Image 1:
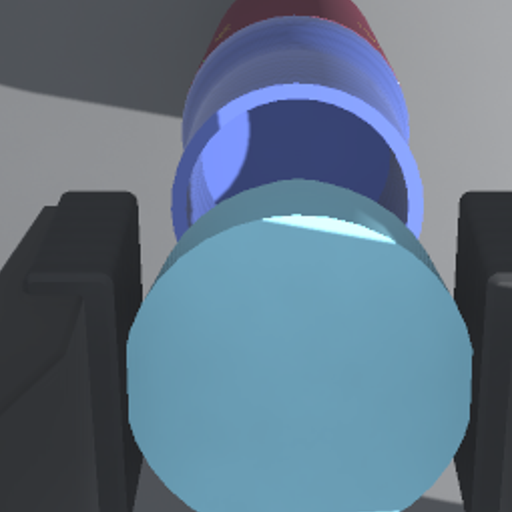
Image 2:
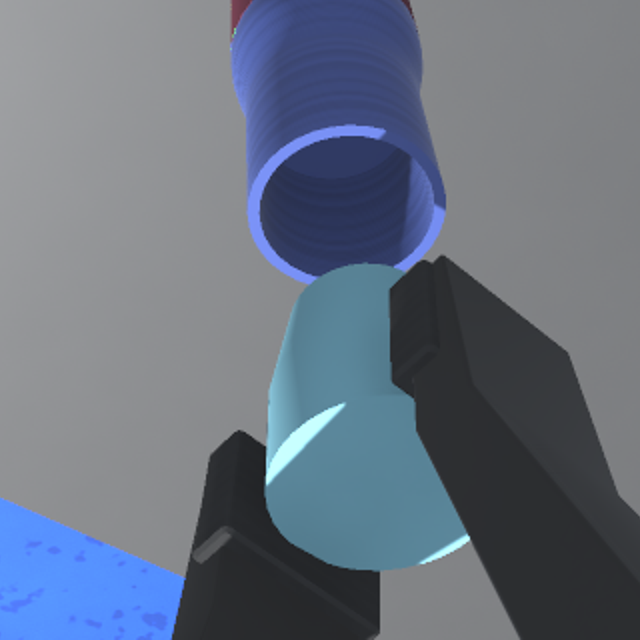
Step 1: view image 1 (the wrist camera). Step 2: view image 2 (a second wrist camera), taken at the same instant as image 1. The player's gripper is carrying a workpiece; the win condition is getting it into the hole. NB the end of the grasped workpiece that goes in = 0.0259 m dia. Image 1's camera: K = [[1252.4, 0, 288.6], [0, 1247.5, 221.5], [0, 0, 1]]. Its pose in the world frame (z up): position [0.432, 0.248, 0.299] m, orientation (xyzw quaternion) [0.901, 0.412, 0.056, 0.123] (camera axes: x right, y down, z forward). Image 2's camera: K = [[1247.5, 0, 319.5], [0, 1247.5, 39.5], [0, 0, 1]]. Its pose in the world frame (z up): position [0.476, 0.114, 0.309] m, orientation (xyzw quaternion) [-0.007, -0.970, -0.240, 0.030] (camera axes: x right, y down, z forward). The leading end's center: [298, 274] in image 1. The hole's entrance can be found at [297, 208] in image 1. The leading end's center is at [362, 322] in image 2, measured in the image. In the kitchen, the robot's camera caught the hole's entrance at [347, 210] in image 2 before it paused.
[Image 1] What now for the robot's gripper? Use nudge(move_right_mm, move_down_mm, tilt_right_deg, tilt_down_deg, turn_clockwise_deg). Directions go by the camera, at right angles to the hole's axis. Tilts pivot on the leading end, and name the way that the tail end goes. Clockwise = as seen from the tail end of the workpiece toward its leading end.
nudge(0.0, 0.0, 0, 0, 0)
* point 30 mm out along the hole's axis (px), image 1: [299, 288]
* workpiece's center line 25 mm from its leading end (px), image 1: [298, 370]
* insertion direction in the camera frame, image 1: [0.00, -0.27, 0.96]
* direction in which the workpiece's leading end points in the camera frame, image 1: [0.01, -0.27, 0.96]
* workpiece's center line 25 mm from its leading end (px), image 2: [383, 466]
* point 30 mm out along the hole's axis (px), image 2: [365, 345]
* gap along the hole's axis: 25 mm
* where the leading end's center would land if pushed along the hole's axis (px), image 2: [347, 210]
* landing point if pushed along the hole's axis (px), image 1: [296, 208]
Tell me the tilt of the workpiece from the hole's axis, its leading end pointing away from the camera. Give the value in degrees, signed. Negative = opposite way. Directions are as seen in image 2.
0
